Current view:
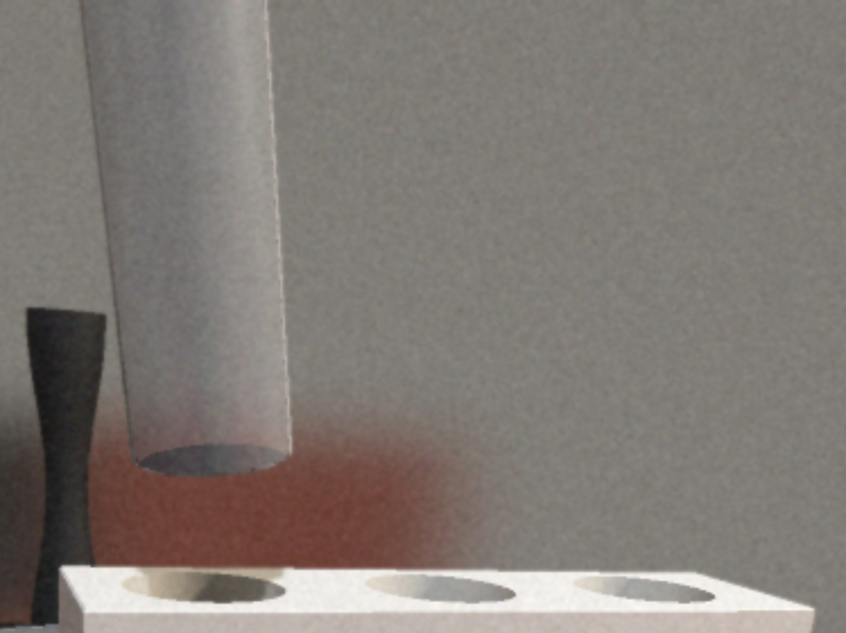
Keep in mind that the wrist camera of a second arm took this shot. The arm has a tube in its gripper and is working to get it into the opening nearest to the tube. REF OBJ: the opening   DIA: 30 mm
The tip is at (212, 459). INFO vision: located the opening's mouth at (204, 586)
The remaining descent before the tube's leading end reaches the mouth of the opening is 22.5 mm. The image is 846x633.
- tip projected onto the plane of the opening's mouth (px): (209, 581)
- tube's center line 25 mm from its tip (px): (200, 315)
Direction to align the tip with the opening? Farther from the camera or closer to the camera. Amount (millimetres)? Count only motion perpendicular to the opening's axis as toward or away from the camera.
Hard to tell from this view: somewhere between 11.0 mm closer and 1.0 mm closer. A closer look or another angle would help.
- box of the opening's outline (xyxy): [120, 572, 286, 603]
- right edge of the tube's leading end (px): (284, 455)
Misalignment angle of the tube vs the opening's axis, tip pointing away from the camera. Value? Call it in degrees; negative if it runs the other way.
9
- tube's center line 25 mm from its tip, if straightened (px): (217, 315)
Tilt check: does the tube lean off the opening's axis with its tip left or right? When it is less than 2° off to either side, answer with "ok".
right
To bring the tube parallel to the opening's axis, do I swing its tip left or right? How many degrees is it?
7° left
